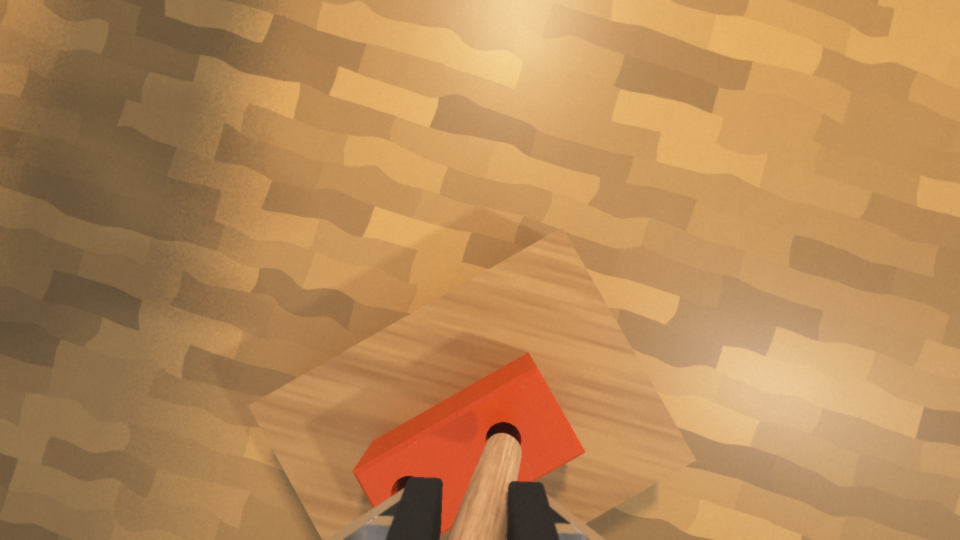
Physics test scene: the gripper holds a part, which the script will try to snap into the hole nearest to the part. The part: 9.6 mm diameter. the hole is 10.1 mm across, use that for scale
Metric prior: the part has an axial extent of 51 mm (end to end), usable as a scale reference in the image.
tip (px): [502, 452]
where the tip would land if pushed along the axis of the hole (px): [501, 436]
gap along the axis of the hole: 10 mm

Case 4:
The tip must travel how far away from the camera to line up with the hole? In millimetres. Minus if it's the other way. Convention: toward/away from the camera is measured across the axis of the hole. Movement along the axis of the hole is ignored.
1

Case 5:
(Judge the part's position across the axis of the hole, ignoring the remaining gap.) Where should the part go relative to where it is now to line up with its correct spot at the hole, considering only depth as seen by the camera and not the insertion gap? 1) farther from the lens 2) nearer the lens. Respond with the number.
1
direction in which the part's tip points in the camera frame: [0.19, 0.01, 0.98]
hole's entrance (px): [503, 440]
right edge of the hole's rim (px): [521, 438]
